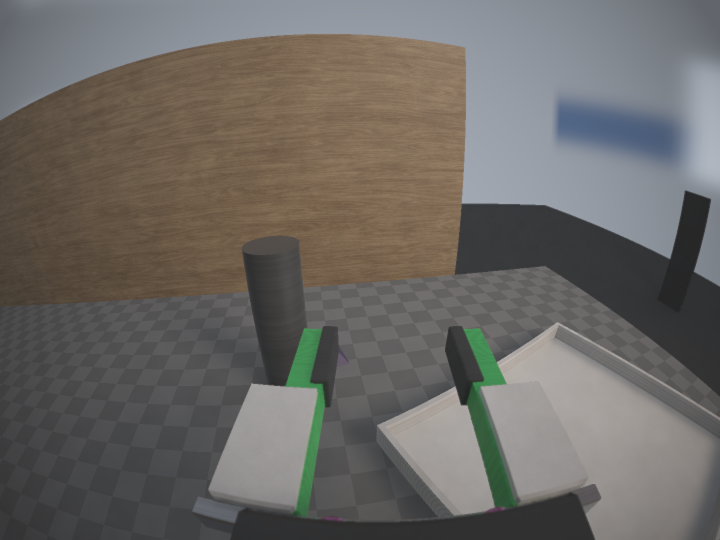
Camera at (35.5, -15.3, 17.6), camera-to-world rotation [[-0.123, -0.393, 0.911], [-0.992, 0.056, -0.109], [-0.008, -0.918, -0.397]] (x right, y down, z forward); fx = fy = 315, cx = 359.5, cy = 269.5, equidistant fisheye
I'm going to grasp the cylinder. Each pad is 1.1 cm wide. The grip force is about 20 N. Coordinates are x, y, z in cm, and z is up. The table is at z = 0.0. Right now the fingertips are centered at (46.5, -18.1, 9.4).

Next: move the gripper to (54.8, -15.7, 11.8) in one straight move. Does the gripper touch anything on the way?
Yes.

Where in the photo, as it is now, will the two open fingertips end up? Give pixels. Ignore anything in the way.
(293, 235) and (367, 234)

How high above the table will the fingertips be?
11.8 cm
